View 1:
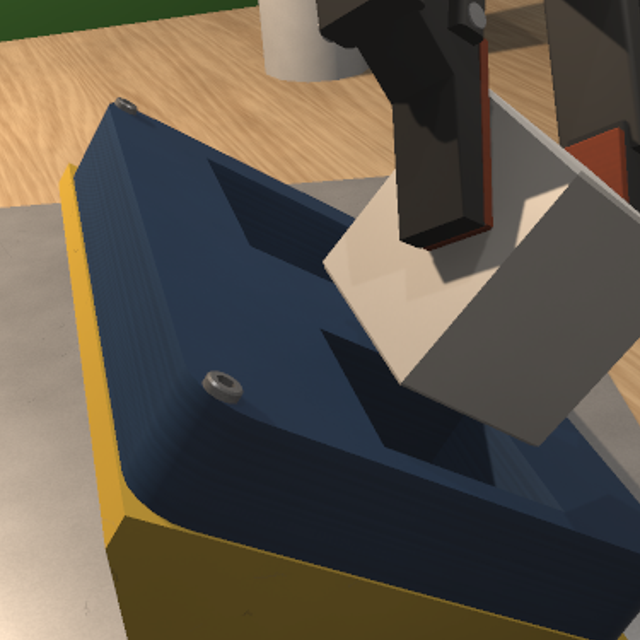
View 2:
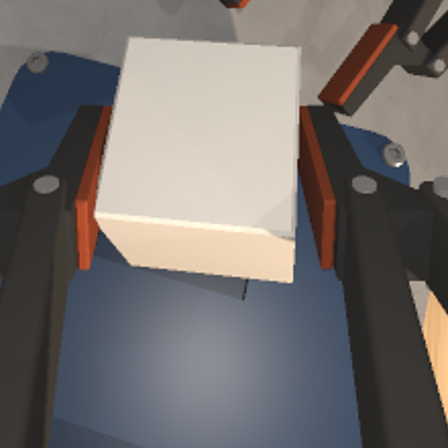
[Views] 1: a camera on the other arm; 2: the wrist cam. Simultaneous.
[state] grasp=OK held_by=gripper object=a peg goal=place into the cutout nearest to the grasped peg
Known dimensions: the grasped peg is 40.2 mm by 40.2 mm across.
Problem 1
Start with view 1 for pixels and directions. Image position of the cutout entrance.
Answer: (438, 417)
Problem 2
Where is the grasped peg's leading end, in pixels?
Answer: (427, 356)
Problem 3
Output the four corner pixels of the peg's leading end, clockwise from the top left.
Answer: (324, 268), (449, 334), (531, 445), (399, 384)
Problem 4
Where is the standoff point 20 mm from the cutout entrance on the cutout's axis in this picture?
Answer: (490, 339)
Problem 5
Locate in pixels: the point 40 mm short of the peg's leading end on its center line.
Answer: (560, 199)
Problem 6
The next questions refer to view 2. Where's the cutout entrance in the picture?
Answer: (183, 187)
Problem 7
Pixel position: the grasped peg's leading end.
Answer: (218, 190)
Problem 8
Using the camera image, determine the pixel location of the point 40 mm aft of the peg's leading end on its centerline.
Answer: (205, 136)
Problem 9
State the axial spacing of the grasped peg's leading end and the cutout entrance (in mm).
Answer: 11 mm
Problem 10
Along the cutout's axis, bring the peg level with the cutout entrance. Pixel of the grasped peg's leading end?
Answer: (218, 199)
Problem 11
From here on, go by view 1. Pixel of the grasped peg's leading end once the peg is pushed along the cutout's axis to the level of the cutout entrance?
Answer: (398, 400)
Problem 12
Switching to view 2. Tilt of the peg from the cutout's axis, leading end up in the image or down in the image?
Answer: Down
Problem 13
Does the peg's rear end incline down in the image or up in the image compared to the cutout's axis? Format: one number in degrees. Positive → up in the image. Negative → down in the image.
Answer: 5
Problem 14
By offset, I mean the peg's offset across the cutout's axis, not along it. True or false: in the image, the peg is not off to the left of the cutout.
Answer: True
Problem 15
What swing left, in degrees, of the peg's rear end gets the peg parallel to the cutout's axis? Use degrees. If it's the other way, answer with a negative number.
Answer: -5
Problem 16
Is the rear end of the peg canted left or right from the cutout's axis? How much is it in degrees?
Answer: Left, 5°
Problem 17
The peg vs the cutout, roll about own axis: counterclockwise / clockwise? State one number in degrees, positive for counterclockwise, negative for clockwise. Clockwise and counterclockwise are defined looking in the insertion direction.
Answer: 8
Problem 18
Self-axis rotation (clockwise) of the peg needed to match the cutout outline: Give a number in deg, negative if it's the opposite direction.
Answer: 8
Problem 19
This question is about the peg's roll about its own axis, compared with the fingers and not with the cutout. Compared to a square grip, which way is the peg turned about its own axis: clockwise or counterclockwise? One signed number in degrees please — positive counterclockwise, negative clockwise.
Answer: -7
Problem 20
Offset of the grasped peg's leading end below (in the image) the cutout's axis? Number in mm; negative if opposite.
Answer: 3
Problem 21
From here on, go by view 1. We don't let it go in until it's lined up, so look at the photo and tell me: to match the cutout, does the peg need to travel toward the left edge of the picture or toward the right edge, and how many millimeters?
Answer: Toward the right edge, 9 mm
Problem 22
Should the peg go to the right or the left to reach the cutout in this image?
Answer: The right
